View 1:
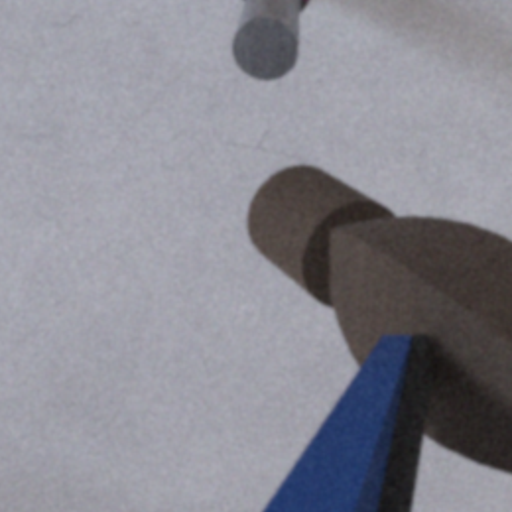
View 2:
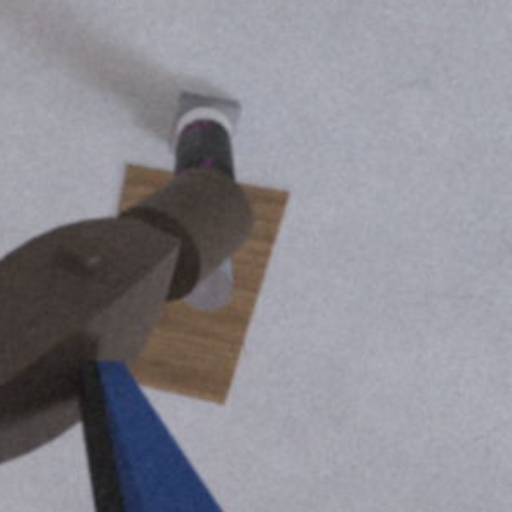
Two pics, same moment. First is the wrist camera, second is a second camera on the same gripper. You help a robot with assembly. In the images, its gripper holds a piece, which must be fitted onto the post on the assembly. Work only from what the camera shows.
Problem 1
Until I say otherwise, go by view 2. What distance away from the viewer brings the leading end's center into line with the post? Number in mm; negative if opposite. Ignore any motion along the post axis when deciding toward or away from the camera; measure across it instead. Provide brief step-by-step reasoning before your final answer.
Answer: View 2: leading end at [207, 211], post at [205, 288]
View 1: leading end at [295, 213], post at [265, 49]
Let g be the gap along the axis, d the offset away from view 2's camera, and s the offset to the right in view 2
s ≈ 0.7 mm
In view 2 it looks -13.9 mm out along the axis: 0.5 g + 0.86 d = -13.9
In view 1 it looks 25.8 mm out along the axis: 0.27 g - 0.89 d + 0.38 s = 25.8
Solving: g = 14.2 mm, d = -24.4 mm
=> 24.4
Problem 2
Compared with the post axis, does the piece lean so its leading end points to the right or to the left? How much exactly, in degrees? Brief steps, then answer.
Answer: Leading end at [207, 211]
50 mm back along its center line: [40, 340]
If it were straight, that would be at [211, 379]
The difference has a component of 173.6 px to the left
At about 7.72 px/mm, that's 173.6 / 7.72 = 22.5 mm
Its rear end leans asin(22.5 / 50) = 27° that way, so its leading end points to the right
=> 27° right
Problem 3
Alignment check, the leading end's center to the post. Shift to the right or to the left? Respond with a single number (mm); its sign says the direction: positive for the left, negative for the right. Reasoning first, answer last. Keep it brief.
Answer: Leading end at [207, 211], post at [205, 288]
Gap along the axis ≈ 14.3 mm
Pushed straight on, it lands at [207, 181]
Its miss has a component of 3.7 px to the right
Scale that way ≈ 5.12 px/mm
Offset = 3.7 / 5.12 = 0.7 mm
=> 0.7
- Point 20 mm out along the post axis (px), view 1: [260, 85]
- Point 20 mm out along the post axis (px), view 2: [206, 341]
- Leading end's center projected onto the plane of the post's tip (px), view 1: [296, 179]
